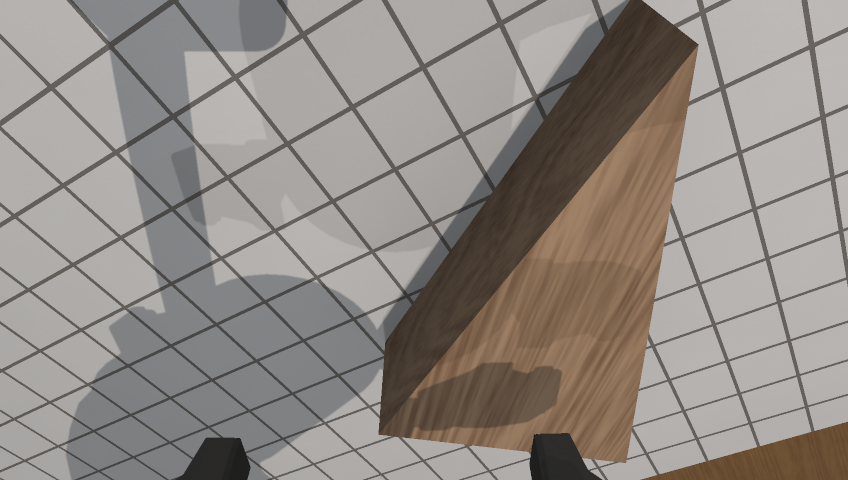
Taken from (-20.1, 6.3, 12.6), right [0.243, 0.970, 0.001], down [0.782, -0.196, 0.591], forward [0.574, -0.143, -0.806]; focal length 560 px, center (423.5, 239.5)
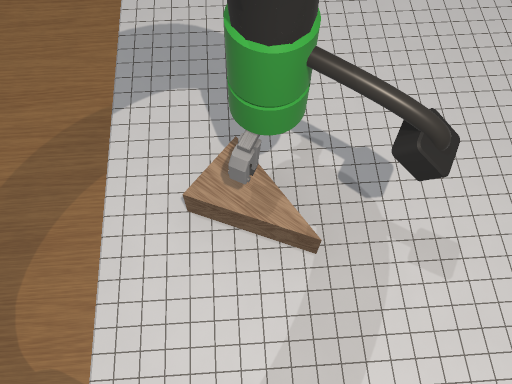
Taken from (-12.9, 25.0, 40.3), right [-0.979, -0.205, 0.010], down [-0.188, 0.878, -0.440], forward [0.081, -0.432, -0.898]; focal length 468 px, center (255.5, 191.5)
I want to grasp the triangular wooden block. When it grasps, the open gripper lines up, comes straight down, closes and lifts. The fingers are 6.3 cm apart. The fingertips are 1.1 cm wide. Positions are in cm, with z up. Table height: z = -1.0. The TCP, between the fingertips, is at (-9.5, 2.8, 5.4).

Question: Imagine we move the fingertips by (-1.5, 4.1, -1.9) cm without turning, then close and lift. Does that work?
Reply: No.
